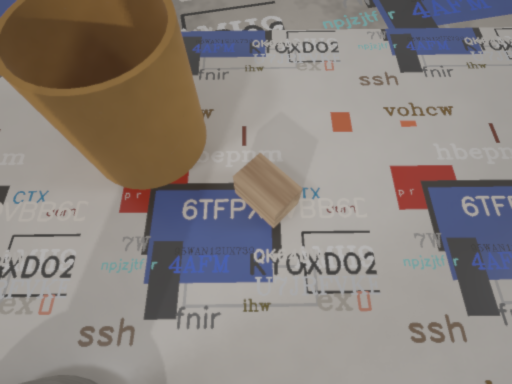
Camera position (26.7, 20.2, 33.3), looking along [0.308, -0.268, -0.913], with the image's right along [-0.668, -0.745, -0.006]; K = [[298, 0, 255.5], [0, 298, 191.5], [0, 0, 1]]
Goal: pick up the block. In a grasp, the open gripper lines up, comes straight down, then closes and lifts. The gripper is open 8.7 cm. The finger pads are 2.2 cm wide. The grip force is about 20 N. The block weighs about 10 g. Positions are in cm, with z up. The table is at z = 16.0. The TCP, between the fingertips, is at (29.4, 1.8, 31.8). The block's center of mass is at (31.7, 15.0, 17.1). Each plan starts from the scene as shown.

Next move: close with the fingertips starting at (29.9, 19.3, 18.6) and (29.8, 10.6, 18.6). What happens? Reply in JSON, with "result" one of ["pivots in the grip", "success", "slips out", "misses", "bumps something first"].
{"result": "misses"}

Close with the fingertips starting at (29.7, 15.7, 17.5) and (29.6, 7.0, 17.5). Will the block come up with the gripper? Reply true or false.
false
